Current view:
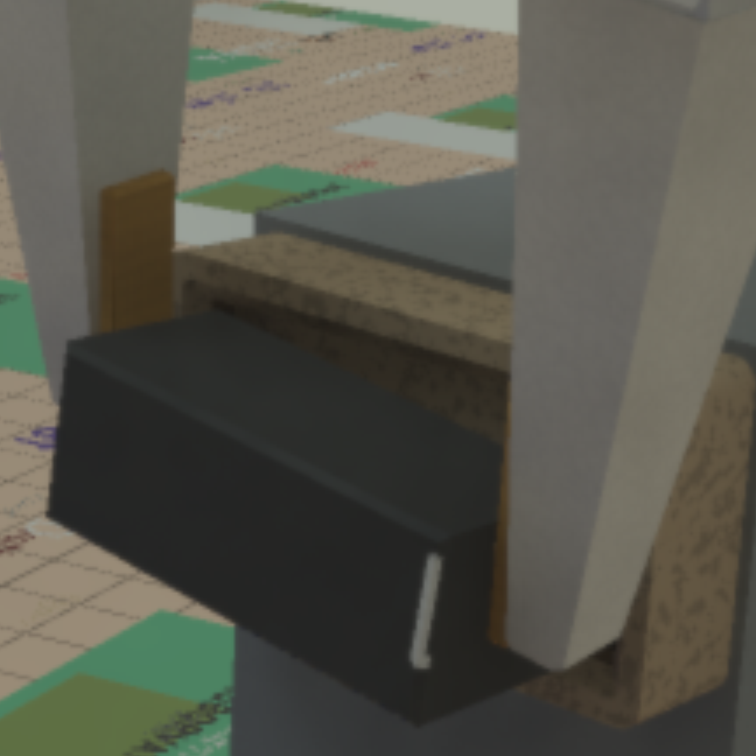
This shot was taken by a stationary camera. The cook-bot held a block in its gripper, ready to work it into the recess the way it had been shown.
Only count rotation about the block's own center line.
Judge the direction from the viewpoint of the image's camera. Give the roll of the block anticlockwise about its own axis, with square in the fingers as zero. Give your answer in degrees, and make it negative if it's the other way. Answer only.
0

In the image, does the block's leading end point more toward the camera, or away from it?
away
